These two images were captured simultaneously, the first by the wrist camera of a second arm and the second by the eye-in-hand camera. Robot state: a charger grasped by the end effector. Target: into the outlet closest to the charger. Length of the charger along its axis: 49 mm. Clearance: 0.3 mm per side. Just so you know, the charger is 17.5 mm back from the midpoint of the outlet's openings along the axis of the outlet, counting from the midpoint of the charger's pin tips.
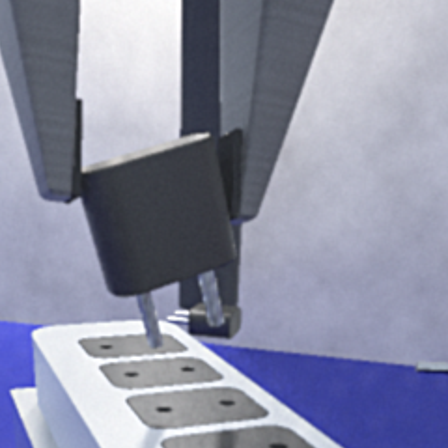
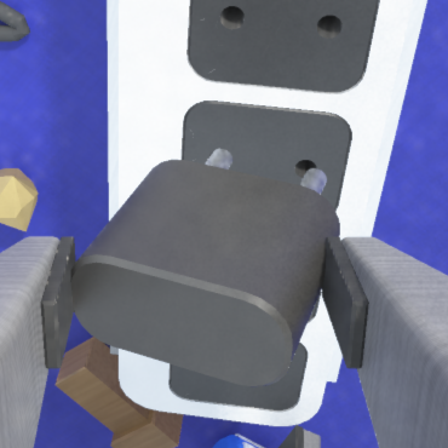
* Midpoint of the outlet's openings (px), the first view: [196, 406]
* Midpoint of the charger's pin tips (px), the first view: [187, 335]
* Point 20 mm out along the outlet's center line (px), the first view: [197, 336]
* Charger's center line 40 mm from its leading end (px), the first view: [152, 189]
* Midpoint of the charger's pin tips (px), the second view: [268, 166]
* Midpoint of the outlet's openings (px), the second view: [262, 164]
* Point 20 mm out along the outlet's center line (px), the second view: [257, 217]
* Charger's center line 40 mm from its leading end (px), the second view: [195, 289]
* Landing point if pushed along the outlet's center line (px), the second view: [272, 122]
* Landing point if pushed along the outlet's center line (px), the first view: [186, 393]
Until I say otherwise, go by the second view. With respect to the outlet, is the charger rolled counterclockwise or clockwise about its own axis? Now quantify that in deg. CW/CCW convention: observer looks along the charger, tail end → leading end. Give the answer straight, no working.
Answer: Counterclockwise, 2 deg
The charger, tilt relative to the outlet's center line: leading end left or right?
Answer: Right
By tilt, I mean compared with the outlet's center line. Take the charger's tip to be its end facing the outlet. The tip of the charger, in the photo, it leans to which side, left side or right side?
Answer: right
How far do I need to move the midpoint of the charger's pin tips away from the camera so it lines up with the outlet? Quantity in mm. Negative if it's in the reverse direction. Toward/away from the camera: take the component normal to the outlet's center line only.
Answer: +10.8
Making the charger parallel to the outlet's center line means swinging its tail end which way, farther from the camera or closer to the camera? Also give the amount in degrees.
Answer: Farther, 1 deg
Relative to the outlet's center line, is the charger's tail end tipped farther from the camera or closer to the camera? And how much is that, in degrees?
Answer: Closer, 1 deg
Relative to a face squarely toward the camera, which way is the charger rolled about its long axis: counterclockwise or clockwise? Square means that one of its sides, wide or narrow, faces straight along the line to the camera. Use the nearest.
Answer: Counterclockwise
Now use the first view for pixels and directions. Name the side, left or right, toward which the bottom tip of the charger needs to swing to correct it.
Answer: left
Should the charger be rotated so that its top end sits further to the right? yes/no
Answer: yes
